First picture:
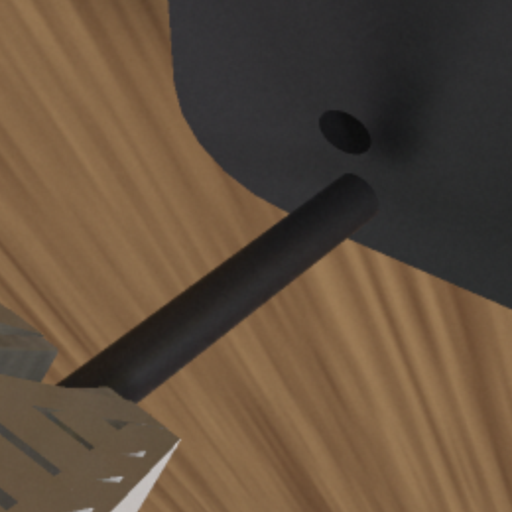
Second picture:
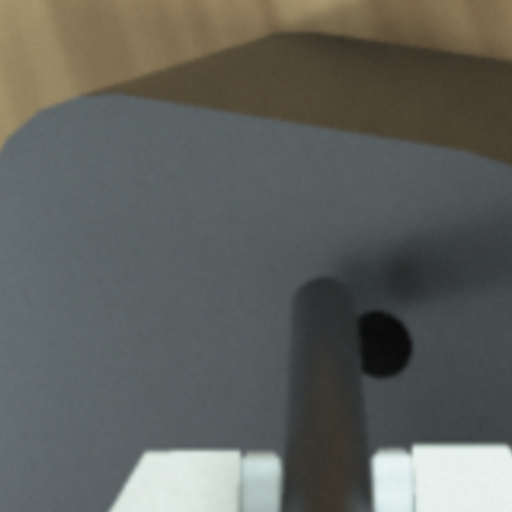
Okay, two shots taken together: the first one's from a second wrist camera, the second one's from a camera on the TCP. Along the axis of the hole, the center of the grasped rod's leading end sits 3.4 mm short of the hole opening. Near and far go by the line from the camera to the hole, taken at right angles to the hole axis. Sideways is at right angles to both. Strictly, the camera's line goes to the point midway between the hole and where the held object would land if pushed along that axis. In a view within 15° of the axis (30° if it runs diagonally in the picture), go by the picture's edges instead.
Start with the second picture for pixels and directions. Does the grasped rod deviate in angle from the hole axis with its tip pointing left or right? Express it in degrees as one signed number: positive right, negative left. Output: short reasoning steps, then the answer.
Tip at x=323, y=308
30 mm back along its center line: x=326, y=463
If it were straight, that would be at x=153, y=443
The difference has a component of 164.1 px right
At about 17.28 px/mm, that's 164.1 / 17.28 = 9.5 mm
Its back end leans asin(9.5 / 30) = 18° that way, so its tip points left
Answer: -18

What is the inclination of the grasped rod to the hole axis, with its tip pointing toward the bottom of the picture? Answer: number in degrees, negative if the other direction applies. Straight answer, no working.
-1

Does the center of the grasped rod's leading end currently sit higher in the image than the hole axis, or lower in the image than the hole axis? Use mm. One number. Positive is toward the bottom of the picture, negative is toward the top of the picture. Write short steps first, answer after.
Tip at x=323, y=308, hole at x=379, y=344
Gap along the axis ≈ 3.4 mm
Pushed straight in, it lands at x=338, y=296
Its miss has a component of 44.8 px toward the top of the picture
Scale that way ≈ 13.73 px/mm
Offset = 44.8 / 13.73 = 3.3 mm
Answer: -3.3
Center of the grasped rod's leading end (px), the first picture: x=361, y=193
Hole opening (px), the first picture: x=345, y=132
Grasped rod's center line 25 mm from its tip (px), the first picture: x=143, y=359
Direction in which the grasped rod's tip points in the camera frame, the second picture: [-0.01, -0.09, 1.00]
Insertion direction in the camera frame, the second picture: [0.31, -0.06, 0.95]
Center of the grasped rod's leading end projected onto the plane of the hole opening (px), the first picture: x=376, y=169

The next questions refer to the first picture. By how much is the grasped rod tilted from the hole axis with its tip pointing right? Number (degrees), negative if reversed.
18

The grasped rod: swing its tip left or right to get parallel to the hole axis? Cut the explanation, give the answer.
Left
